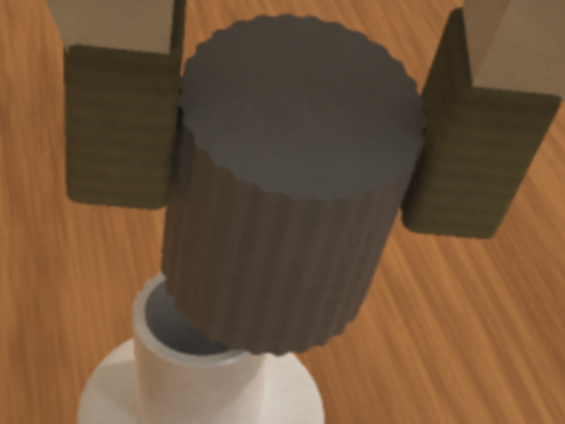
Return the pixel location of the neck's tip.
x=202, y=311

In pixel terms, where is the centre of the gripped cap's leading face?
x=265, y=267

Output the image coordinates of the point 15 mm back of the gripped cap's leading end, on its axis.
x=285, y=182

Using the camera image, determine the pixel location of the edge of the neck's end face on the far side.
x=205, y=260

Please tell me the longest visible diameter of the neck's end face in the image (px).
140

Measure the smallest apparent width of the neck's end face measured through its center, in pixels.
105

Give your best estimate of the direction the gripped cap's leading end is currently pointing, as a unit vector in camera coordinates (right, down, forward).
[-0.15, 0.52, 0.84]

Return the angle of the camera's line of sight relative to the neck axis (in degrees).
41

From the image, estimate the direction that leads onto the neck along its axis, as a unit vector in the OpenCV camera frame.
[-0.05, 0.63, 0.77]

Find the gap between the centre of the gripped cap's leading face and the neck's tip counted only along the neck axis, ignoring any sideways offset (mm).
8

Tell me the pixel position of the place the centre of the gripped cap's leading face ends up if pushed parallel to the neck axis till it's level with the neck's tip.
x=262, y=314

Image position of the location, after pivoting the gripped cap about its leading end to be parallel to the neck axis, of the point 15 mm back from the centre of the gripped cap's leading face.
x=272, y=168

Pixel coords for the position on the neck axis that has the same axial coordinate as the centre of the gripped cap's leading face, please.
x=202, y=263

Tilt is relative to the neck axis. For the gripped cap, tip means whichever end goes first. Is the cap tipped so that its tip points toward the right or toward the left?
Its tip points toward the left.

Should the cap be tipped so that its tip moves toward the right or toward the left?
Its tip should move toward the right.

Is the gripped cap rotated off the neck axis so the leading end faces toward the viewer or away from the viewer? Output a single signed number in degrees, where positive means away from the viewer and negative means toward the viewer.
7

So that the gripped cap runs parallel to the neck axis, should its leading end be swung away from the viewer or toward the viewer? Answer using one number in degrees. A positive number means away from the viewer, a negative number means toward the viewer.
-7

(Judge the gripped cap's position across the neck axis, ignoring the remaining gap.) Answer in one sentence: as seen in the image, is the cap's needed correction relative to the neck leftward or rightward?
Its needed correction is leftward.

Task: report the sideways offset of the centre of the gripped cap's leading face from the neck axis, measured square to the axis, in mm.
7
